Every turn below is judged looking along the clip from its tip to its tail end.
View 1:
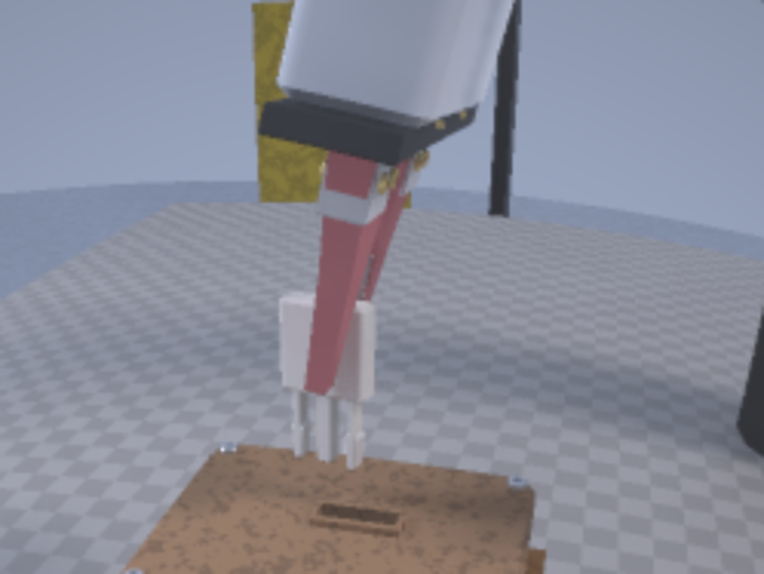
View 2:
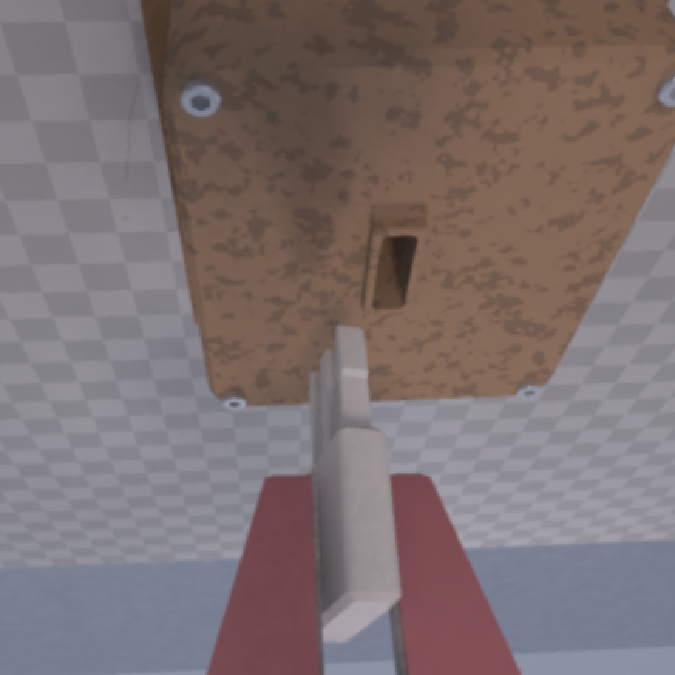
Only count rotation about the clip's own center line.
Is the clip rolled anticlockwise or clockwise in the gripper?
Anticlockwise
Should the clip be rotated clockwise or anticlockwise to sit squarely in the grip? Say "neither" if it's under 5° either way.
Clockwise
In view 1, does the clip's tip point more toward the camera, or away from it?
Away
